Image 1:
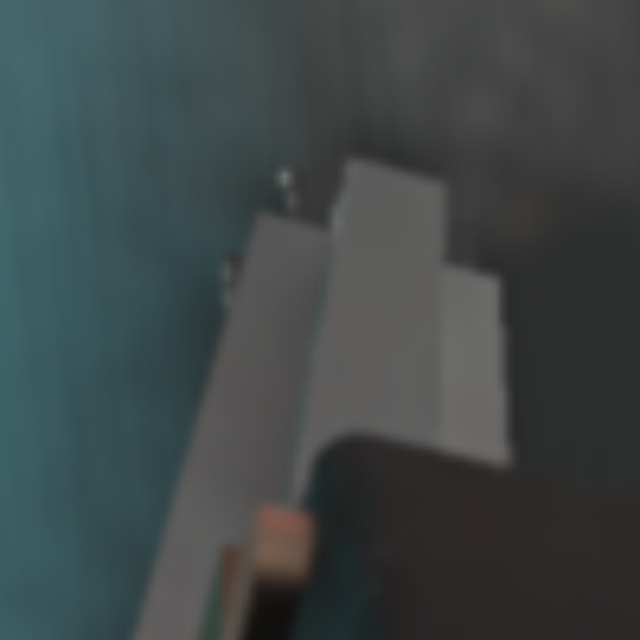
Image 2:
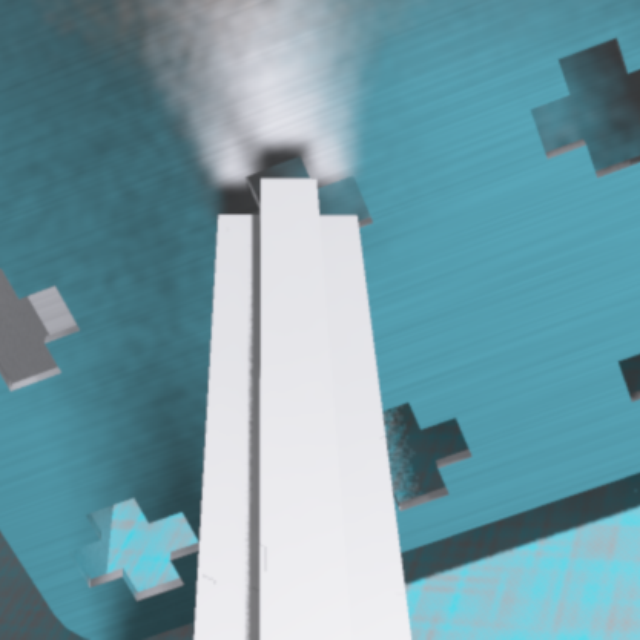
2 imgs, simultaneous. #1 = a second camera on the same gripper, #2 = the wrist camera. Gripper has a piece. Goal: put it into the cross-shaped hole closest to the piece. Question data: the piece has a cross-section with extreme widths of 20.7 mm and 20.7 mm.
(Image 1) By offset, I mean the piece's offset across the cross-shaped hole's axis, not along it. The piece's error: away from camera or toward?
Toward the camera.
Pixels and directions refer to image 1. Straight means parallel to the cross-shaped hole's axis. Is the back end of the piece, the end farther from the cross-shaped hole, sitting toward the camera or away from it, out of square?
Toward the camera
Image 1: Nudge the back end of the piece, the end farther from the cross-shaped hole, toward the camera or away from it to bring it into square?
Away from it
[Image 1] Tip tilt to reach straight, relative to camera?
2.4° toward the camera.
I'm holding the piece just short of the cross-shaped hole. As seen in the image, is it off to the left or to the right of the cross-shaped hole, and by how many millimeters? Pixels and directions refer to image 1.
To the right, 1.0 mm
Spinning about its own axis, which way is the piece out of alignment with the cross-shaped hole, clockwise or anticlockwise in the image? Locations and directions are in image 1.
It's out clockwise.
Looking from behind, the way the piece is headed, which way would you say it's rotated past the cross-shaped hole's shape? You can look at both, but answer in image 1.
Clockwise.
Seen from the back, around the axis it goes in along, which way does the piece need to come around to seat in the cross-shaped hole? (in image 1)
Counterclockwise
